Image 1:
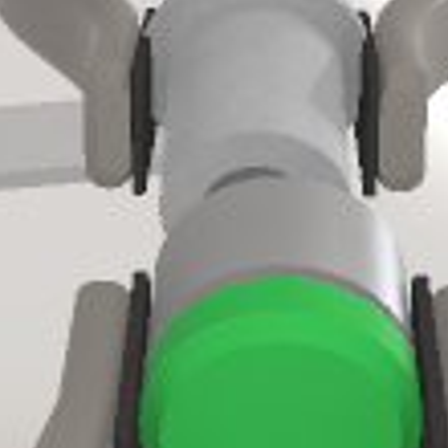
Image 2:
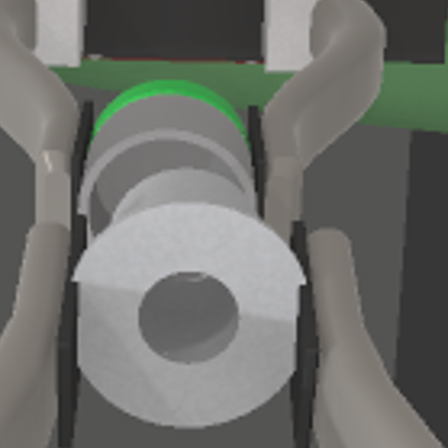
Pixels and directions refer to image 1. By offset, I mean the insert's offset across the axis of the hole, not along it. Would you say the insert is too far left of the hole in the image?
Yes
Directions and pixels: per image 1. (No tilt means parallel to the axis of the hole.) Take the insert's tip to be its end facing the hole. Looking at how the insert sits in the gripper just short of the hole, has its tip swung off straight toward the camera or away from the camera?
Its tip has swung 6° away from the camera.
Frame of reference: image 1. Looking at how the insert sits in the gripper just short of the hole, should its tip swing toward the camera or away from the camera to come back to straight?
Its tip should swing 6° toward the camera.
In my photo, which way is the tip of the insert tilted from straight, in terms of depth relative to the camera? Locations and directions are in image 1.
Away from the camera
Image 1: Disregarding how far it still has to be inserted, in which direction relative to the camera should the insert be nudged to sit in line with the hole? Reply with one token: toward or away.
away
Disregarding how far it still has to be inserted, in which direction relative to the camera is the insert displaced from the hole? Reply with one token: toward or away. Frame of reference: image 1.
toward
